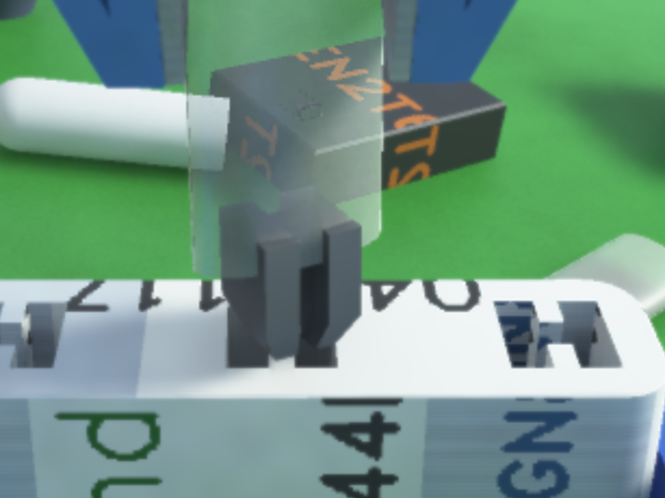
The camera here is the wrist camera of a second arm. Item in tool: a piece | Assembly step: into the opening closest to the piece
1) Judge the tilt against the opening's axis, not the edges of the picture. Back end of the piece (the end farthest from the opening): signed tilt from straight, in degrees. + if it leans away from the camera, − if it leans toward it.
6°

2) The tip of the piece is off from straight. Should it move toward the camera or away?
away

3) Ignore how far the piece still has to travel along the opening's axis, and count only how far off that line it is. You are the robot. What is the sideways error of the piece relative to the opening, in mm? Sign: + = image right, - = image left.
+1 mm

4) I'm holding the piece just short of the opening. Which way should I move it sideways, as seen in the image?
Left.

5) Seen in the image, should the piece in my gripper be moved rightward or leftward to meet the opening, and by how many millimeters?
Leftward, 1 mm

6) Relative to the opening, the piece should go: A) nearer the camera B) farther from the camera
B

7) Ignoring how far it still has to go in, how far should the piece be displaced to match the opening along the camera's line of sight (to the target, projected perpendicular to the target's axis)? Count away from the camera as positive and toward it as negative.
+1 mm

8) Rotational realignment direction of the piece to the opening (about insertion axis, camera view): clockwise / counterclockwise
clockwise

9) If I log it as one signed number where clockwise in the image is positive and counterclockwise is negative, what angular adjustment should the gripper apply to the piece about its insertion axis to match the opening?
26°
